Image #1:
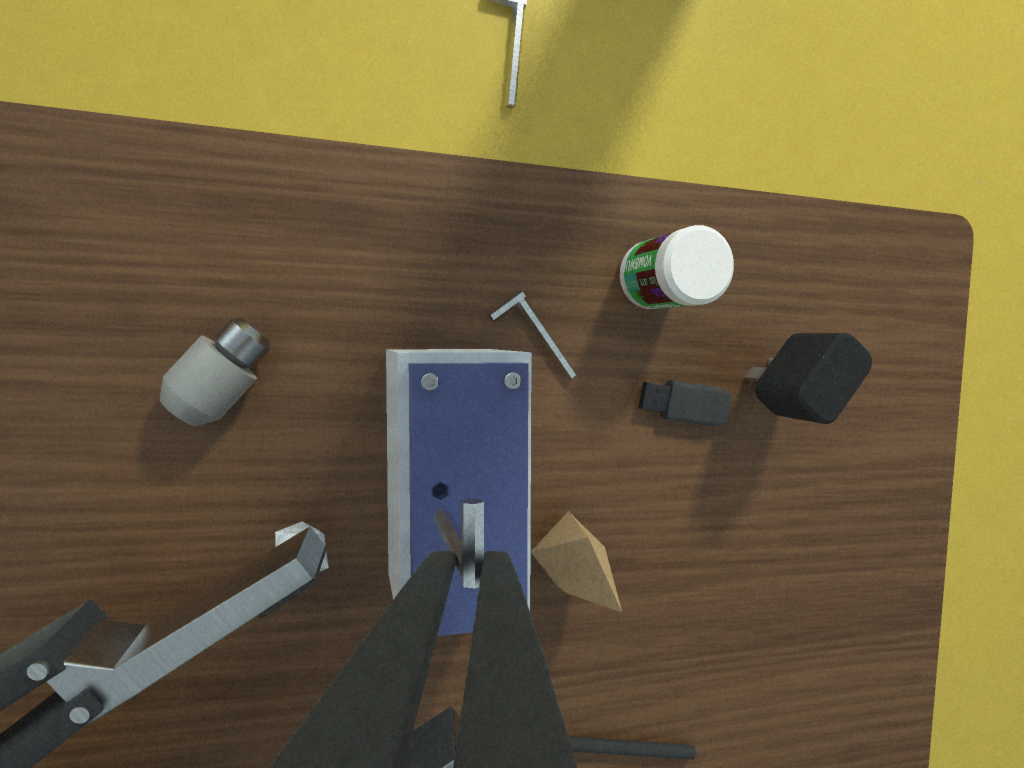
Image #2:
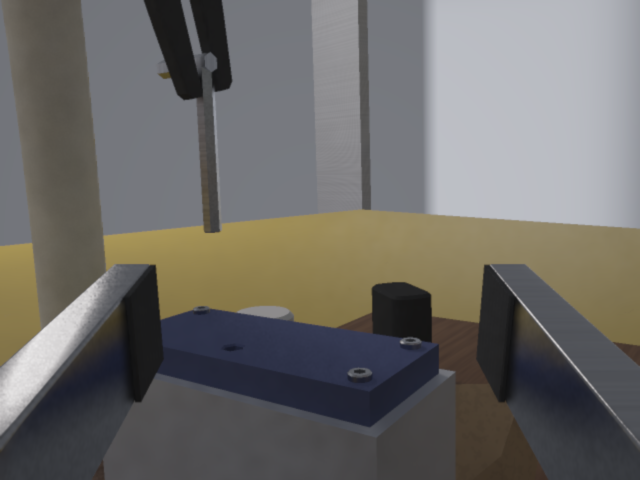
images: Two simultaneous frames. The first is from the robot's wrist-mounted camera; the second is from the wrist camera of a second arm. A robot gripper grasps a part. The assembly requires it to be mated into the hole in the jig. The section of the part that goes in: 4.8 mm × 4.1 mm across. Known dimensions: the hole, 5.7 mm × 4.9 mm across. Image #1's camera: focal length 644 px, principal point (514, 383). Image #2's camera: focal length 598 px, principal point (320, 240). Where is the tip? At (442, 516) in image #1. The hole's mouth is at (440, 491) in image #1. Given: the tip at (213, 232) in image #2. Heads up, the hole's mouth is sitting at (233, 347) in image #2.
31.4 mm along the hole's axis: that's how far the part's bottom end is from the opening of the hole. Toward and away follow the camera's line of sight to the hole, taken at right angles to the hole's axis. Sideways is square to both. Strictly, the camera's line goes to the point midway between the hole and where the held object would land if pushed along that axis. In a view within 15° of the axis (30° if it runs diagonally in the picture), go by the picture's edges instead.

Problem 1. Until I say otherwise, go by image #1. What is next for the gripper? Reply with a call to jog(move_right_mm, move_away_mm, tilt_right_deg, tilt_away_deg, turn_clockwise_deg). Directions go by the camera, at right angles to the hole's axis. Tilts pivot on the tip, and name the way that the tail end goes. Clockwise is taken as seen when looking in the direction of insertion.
jog(3.2, 2.8, 0, 0, 0)
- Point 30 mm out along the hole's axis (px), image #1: (456, 517)
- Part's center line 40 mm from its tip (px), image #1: (470, 569)
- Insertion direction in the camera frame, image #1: [-0.25, -0.07, 0.96]
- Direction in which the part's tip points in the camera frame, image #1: [-0.25, -0.07, 0.96]
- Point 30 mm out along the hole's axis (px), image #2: (227, 235)
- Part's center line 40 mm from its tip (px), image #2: (204, 70)
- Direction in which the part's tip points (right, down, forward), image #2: [0.03, 0.99, 0.13]
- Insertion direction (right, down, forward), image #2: [0.03, 0.99, 0.13]
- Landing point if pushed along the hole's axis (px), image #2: (219, 351)
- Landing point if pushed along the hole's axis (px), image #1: (427, 489)
